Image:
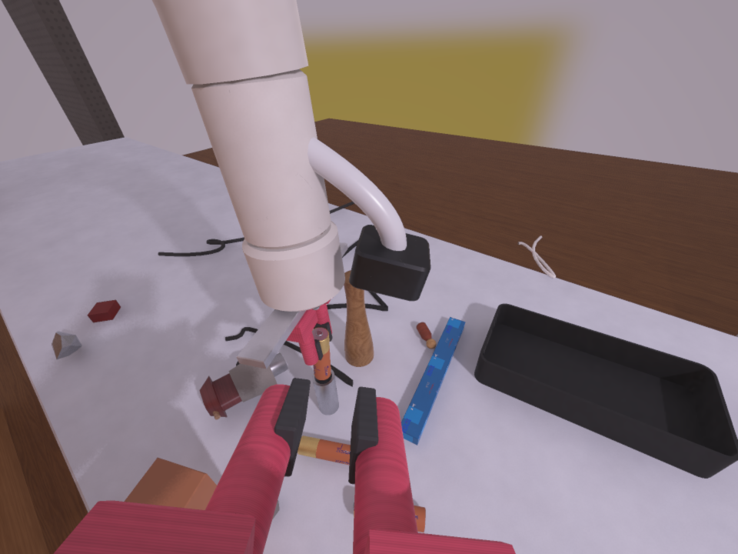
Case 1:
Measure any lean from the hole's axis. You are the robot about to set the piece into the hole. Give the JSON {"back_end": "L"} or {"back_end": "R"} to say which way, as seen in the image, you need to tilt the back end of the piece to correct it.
{"back_end": "L"}
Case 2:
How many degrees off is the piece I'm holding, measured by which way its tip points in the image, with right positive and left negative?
-4°
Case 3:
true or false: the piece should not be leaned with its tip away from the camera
true
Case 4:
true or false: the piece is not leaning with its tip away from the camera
false
